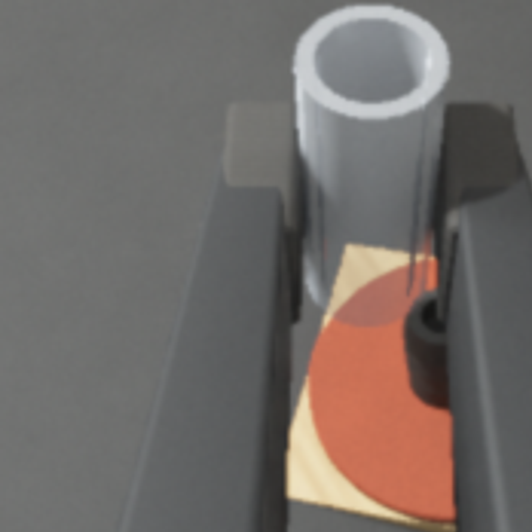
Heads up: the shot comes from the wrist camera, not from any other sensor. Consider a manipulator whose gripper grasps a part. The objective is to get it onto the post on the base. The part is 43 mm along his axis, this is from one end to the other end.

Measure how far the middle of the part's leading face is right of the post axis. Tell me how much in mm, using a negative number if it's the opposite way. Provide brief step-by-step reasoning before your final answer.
Leading end at (367, 275), post at (441, 315)
Gap along the axis ≈ 13.3 mm
Pushed straight on, it lands at (375, 325)
Its miss has a component of 66.6 px left
Scale that way ≈ 6.86 px/mm
Offset = 66.6 / 6.86 = 9.7 mm
=> -9.7

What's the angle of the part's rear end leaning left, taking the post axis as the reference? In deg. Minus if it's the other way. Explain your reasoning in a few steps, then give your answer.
Leading end at (367, 275)
30 mm back along its center line: (370, 137)
If it were straight, that would be at (344, 137)
The difference has a component of 25.7 px right
At about 8.55 px/mm, that's 25.7 / 8.55 = 3.0 mm
Its rear end leans asin(3.0 / 30) = 6° that way, so its leading end points left
=> -6
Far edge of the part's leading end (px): (362, 226)
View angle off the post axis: 31 degrees
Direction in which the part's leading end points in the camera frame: [0.00, 0.62, 0.79]
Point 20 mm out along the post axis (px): (435, 237)
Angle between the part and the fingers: 90 degrees
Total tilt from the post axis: 6 degrees
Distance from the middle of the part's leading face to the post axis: 9.7 mm
